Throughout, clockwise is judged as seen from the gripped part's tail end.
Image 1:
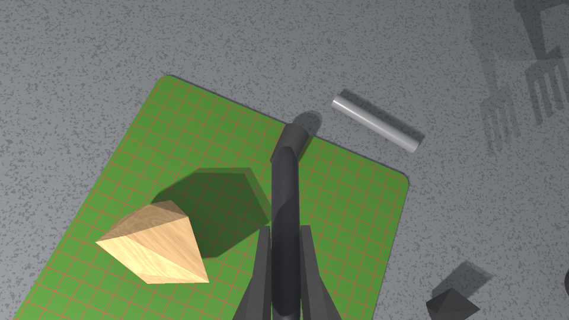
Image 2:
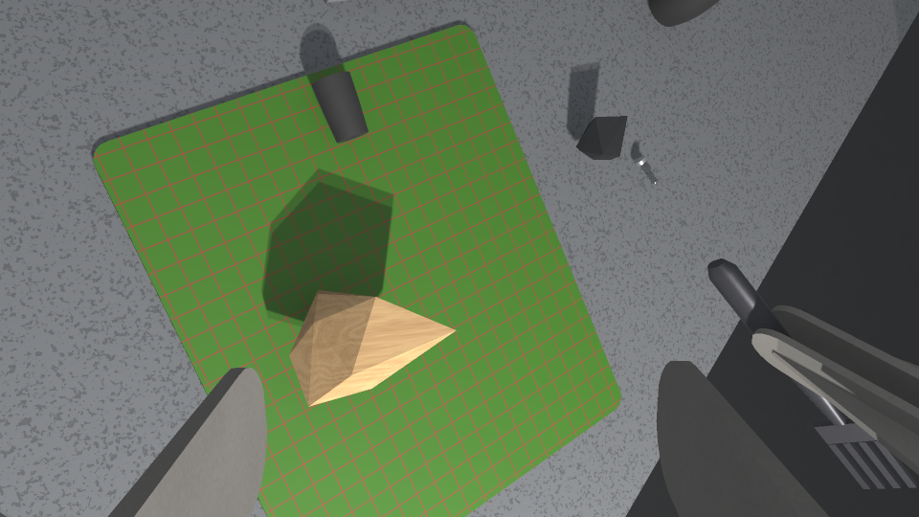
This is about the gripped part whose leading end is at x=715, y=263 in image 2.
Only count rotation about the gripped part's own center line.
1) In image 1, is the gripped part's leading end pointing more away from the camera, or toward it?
Away

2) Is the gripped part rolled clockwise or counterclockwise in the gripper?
Clockwise
